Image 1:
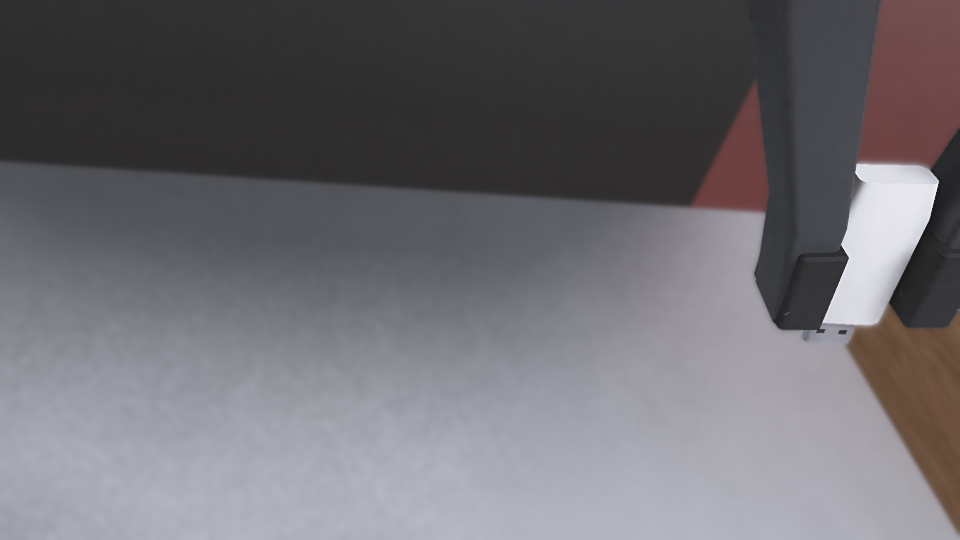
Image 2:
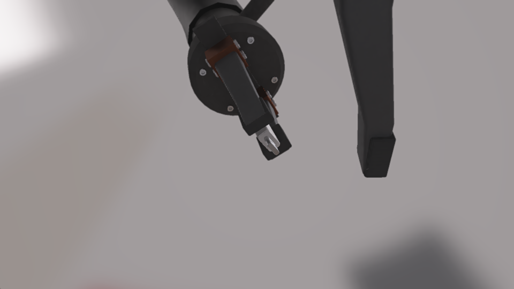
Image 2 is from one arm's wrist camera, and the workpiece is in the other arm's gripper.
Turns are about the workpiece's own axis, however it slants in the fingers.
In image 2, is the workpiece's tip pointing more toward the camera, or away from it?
toward
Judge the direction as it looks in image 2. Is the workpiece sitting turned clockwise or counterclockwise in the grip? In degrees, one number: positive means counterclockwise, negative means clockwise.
5
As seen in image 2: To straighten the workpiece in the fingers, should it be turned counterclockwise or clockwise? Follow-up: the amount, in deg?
clockwise, 5 degrees
